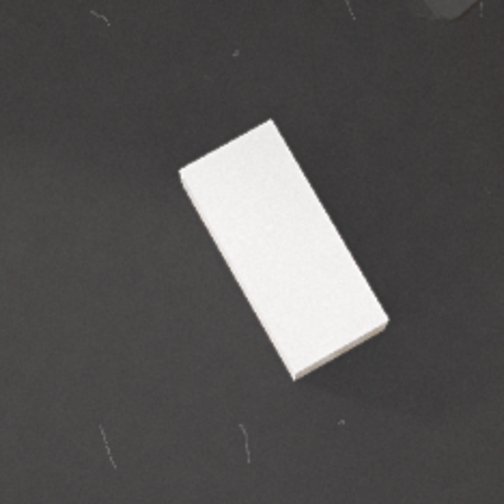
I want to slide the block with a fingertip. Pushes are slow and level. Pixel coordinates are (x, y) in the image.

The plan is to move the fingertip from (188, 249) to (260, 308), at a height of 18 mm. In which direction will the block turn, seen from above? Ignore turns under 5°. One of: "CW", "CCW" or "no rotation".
CCW
